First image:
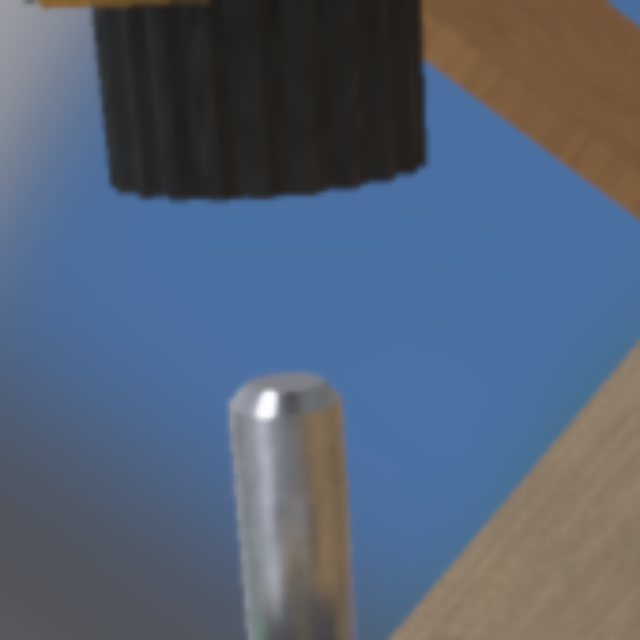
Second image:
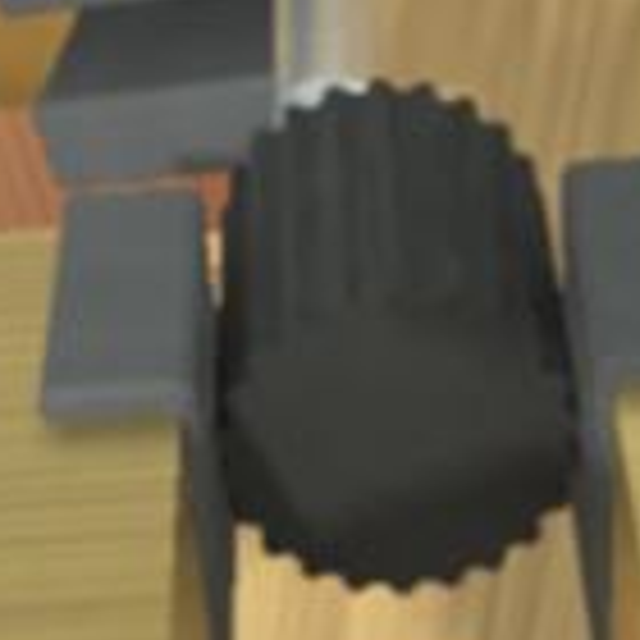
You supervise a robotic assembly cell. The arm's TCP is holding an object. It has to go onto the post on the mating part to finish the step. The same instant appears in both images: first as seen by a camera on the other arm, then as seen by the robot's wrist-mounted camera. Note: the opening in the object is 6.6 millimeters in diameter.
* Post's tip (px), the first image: (284, 382)
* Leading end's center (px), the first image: (268, 172)
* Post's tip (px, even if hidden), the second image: (331, 135)
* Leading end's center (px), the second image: (383, 224)
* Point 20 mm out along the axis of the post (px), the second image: (338, 333)
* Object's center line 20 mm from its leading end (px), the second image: (398, 449)
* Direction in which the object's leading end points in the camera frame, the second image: [-0.04, -0.60, 0.80]
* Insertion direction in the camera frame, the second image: [-0.04, -0.60, 0.80]
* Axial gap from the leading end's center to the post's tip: 10.6 mm
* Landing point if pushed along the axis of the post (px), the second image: (377, 125)
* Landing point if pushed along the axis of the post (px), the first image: (283, 371)
